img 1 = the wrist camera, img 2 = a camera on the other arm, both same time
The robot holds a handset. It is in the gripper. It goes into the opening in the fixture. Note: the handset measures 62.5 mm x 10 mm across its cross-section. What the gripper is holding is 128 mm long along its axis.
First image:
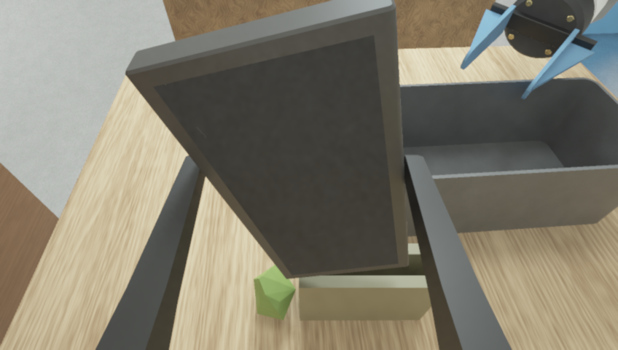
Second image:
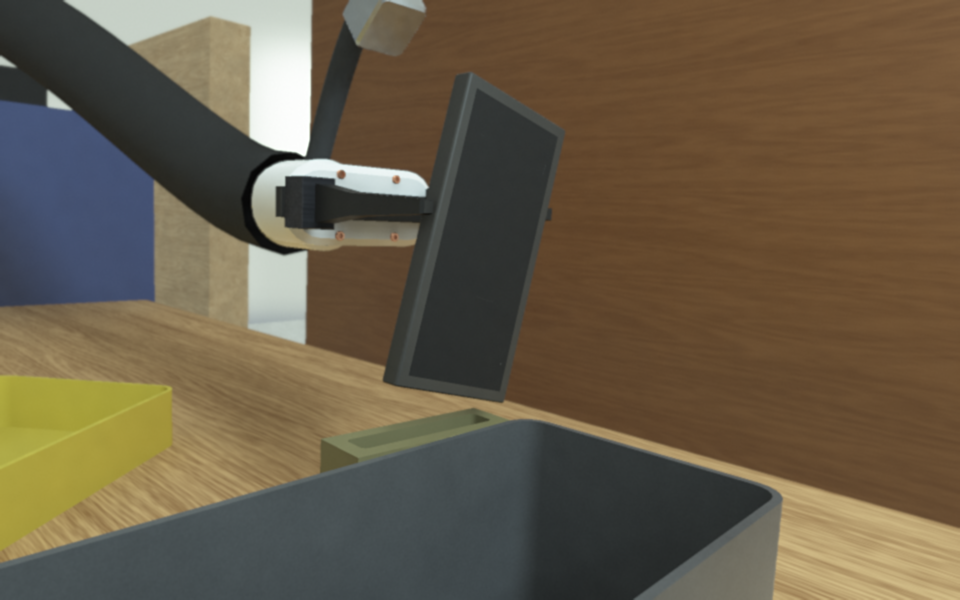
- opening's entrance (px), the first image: (370, 264)
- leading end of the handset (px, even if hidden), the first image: (344, 264)
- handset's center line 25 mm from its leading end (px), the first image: (335, 241)
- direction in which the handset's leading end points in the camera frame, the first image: [0.24, 0.61, 0.76]
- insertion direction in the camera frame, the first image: [-0.01, 0.63, 0.77]
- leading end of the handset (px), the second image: (446, 393)
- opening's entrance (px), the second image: (423, 429)
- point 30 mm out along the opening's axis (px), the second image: (426, 356)
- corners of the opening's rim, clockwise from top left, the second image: (345, 440), (472, 413), (492, 420), (363, 449)
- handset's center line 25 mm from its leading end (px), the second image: (460, 335)
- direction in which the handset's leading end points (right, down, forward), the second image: [-0.23, 0.97, -0.07]
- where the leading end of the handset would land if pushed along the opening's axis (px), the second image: (445, 420)
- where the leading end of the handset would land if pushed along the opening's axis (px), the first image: (342, 273)

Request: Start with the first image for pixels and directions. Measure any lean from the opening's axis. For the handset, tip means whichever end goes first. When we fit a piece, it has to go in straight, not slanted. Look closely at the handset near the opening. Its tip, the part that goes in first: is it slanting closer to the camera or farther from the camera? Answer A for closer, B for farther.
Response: B

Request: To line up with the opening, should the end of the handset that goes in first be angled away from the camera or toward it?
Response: toward

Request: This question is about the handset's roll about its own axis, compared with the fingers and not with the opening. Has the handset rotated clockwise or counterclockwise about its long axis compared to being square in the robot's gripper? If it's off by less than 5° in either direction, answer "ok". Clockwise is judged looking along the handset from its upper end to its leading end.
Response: ok

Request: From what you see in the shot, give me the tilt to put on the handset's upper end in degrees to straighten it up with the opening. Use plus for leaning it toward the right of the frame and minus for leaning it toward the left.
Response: 14°

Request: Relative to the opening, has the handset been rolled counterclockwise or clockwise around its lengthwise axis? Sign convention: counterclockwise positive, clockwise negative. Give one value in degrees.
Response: 0

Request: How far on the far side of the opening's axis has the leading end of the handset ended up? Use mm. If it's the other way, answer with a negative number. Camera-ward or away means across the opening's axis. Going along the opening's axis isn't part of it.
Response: -10

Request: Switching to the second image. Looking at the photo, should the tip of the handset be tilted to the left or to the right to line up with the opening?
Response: To the right.

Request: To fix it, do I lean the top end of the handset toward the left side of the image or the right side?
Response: Left side
